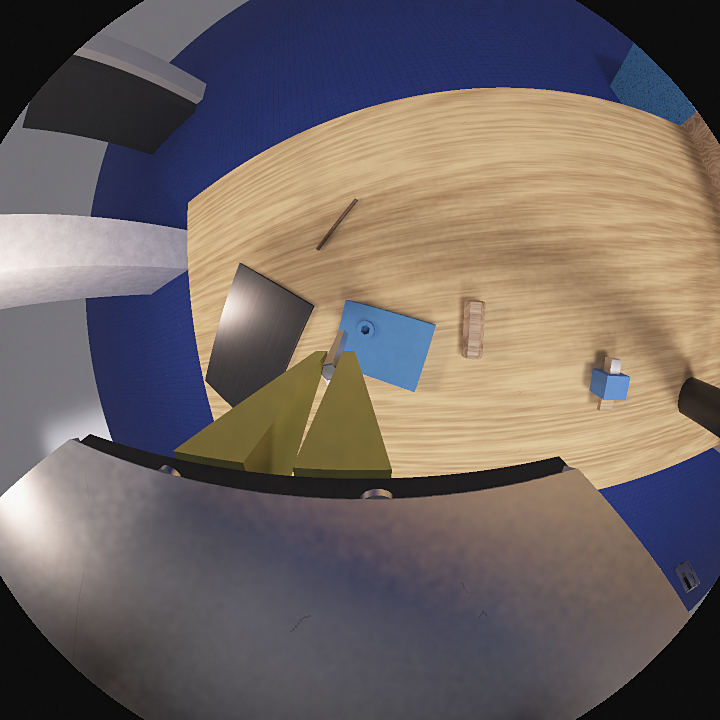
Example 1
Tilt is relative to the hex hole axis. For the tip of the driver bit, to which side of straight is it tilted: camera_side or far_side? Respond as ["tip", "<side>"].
["tip", "far_side"]
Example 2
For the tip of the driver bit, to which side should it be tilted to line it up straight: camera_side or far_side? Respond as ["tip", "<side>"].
["tip", "camera_side"]
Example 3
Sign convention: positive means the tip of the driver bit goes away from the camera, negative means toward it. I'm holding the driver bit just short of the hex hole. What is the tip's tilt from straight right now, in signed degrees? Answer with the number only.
17
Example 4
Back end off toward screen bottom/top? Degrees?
Toward screen bottom, 11°
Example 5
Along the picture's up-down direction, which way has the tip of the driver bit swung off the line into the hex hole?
Upward
